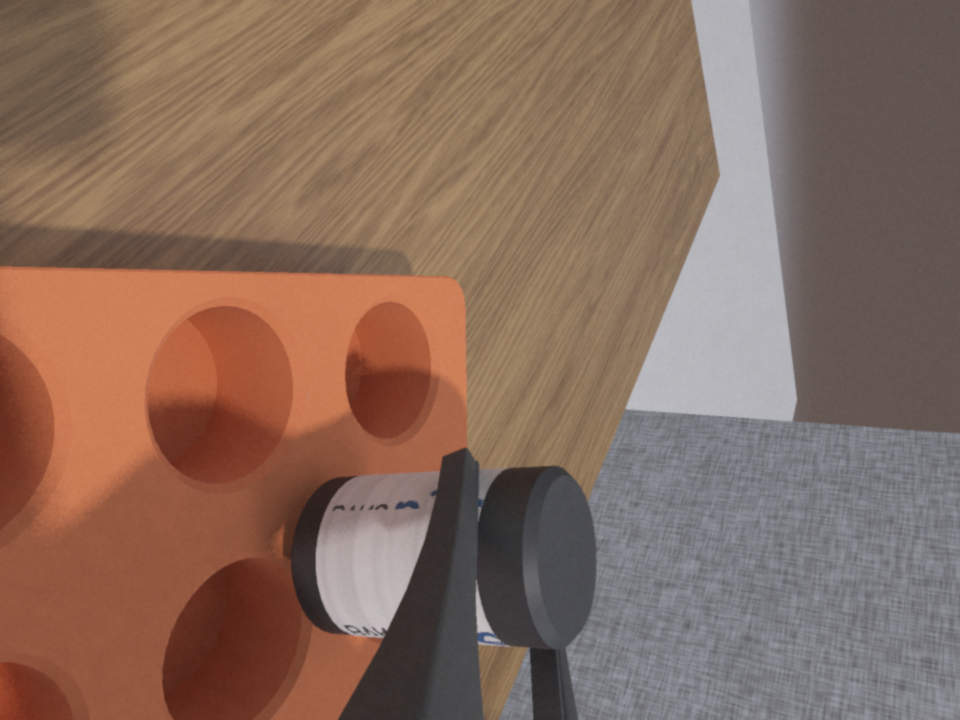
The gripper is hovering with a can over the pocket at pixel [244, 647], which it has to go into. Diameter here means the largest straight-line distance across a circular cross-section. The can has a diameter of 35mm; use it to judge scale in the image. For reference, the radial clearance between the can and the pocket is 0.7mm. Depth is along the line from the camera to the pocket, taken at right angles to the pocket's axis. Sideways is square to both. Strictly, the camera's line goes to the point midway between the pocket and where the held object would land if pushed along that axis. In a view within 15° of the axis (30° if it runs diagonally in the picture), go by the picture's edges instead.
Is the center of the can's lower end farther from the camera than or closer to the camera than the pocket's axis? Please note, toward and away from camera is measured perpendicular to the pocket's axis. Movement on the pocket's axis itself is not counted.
Farther

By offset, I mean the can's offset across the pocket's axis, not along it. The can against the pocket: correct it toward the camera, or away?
toward the camera

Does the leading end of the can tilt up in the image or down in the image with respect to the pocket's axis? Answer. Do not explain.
Down

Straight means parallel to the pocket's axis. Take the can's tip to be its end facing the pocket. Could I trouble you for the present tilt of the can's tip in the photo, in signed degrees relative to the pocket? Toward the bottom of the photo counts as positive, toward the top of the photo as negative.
+9°
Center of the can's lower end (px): [337, 553]
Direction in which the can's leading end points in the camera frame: [-0.88, 0.11, 0.46]
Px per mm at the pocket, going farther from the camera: 3.4
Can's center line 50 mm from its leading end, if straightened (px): [527, 596]
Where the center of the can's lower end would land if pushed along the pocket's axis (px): [322, 549]
